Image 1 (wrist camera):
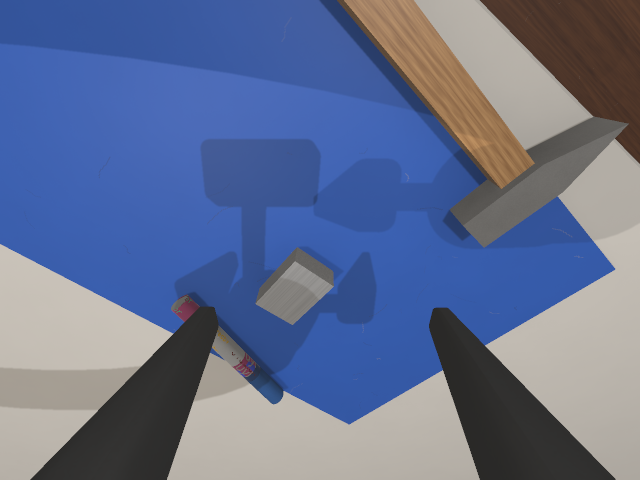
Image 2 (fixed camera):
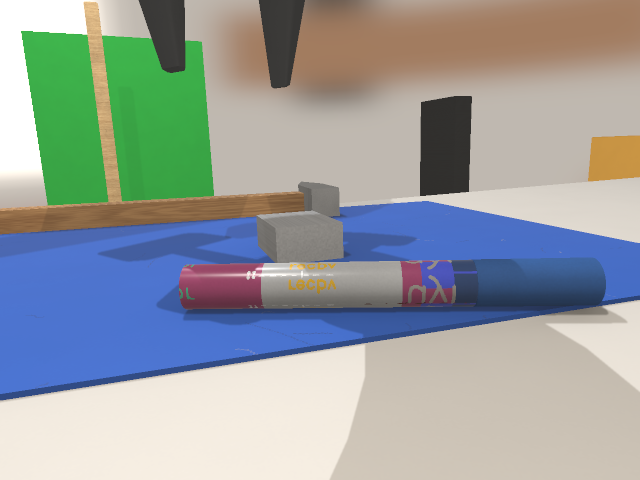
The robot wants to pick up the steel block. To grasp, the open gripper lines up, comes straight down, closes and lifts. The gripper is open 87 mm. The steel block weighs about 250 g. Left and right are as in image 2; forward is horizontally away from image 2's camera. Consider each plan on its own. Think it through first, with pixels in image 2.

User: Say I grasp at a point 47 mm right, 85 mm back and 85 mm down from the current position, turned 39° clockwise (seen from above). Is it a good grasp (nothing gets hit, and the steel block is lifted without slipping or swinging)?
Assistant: Open fingertips: [219, 251] and [398, 233]
Their height above the table: 13 mm
Way in: clear.
Between the pads: nothing. They close 6 mm to the side of it.
Answer: No

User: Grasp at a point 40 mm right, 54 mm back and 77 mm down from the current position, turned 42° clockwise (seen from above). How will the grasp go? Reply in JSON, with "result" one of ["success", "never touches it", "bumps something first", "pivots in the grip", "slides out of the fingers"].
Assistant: Open fingertips: [216, 220] and [376, 209]
Their height above the table: 21 mm
Way in: clear.
Between the pads: nothing. They close 3 mm short of it.
Answer: {"result": "never touches it"}

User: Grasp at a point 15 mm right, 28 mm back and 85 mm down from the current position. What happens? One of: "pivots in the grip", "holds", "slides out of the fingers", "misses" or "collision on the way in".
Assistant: Open fingertips: [205, 236] and [302, 213]
Their height above the table: 13 mm
Way in: clear.
The fingers overlap it by 6 mm from their tips.
They meet a corner or a slope.
That's too steep for friction to hold.
Answer: slides out of the fingers

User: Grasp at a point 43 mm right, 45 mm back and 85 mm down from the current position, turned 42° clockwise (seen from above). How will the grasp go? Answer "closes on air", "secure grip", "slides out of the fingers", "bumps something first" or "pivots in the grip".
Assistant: Open fingertips: [229, 233] and [381, 221]
Their height above the table: 12 mm
Way in: clear.
The fingers overlap it by 6 mm from their tips.
Width at the pads: 34 mm
Once gripped, the pads press on it head-on.
Weight: about 250 g
Center of mass: [297, 235], 2 mm horizontally from the middle of where it's gripped
The pads can hold that.
Answer: secure grip

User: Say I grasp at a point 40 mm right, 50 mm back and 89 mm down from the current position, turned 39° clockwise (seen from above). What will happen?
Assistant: Open fingertips: [220, 243] and [374, 228]
Their height above the table: 9 mm
Way in: clear.
The fingers overlap it by 9 mm from their tips.
Width at the pads: 34 mm
Once gripped, the pads press on it head-on.
Weight: about 250 g
Center of mass: [297, 235], 2 mm horizontally from the middle of where it's gripped
The pads can hold that.
Answer: It's held firmly, and lifts cleanly.
